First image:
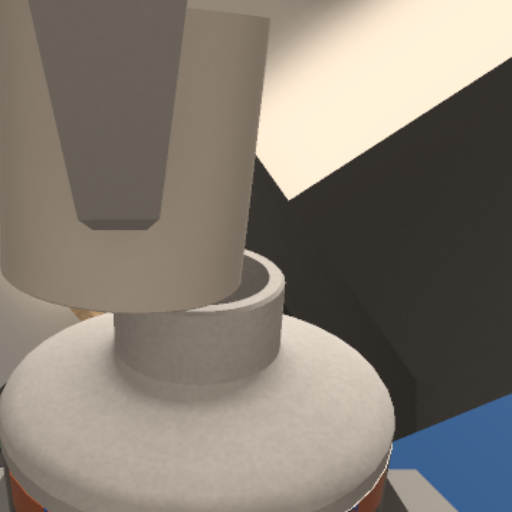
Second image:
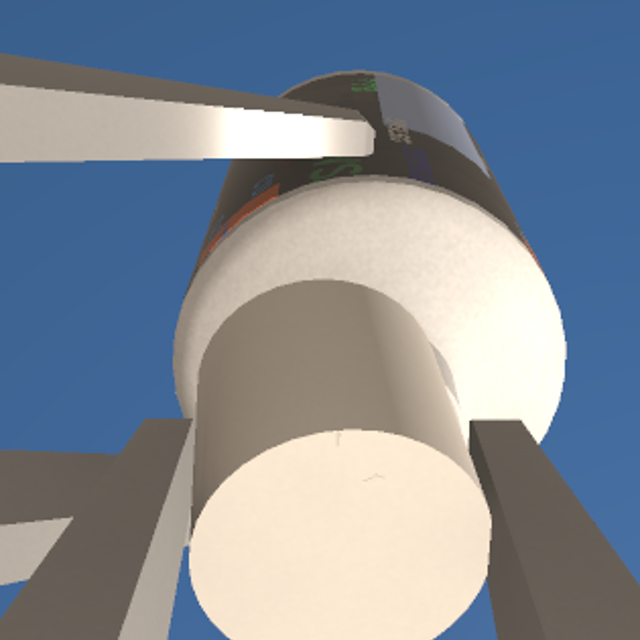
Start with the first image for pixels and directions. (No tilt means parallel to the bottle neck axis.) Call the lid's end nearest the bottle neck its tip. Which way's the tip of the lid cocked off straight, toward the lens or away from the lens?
Toward
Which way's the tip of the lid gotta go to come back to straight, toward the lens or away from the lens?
Away
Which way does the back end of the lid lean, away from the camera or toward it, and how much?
Away from the camera, 6 degrees.
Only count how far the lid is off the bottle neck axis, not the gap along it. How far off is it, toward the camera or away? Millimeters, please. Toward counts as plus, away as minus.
+7.2 mm
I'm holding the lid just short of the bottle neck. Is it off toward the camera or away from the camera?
It's off toward the camera.
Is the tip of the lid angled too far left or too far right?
Too far left
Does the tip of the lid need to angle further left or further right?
Further right
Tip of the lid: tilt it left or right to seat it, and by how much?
Right by 4°
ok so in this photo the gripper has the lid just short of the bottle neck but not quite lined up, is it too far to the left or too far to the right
too far to the left
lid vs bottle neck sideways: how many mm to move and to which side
9.7 mm, right
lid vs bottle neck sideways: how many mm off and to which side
9.7 mm, left
